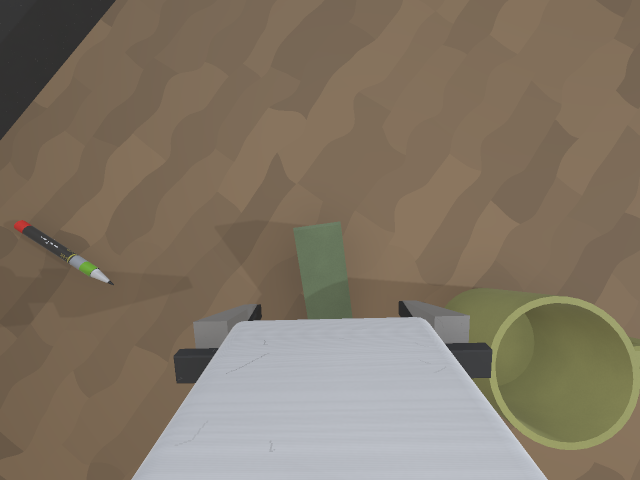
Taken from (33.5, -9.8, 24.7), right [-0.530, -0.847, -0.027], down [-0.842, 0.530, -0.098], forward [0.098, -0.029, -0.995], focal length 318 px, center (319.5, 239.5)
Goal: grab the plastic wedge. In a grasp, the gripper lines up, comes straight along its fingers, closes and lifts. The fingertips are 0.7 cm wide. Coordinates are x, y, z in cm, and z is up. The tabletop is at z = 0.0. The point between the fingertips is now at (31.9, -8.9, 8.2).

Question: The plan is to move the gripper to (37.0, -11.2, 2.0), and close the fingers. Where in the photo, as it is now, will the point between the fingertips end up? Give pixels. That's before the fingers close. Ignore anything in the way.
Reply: (319, 220)

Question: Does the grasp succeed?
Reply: Yes
